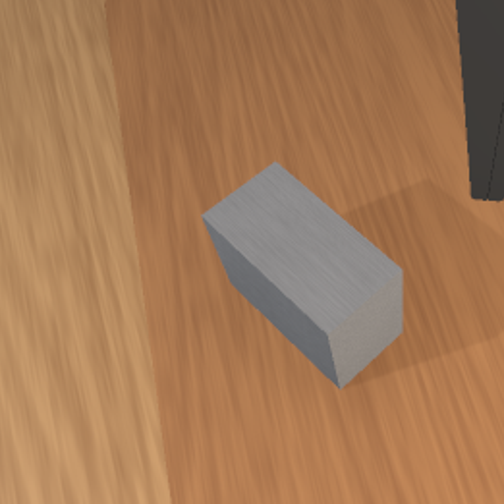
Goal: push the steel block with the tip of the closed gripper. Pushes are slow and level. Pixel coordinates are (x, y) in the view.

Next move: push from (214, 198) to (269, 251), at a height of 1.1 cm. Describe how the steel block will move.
It slides along with almost no turn.
